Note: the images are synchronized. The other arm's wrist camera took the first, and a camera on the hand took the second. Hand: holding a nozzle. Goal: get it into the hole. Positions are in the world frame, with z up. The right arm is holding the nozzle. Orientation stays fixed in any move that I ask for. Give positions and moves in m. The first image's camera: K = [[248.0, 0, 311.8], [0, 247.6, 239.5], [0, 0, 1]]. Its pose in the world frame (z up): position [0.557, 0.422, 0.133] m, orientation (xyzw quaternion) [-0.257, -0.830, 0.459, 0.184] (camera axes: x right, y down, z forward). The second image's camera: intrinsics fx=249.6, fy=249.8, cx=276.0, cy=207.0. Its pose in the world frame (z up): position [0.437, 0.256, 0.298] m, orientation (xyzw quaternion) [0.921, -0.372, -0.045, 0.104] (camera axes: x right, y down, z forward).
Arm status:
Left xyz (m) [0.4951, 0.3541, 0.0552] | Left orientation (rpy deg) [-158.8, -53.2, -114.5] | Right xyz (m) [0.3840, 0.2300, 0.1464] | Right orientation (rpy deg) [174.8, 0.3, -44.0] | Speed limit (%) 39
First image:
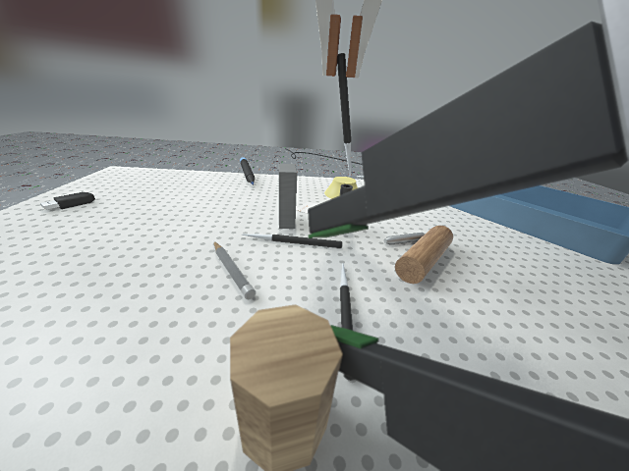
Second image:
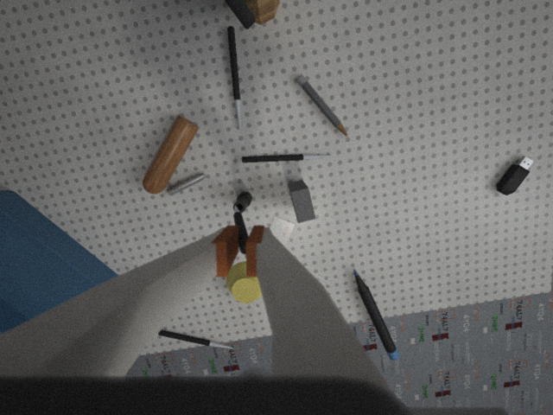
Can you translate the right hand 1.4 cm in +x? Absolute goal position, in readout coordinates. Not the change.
[0.3980, 0.2300, 0.1464]
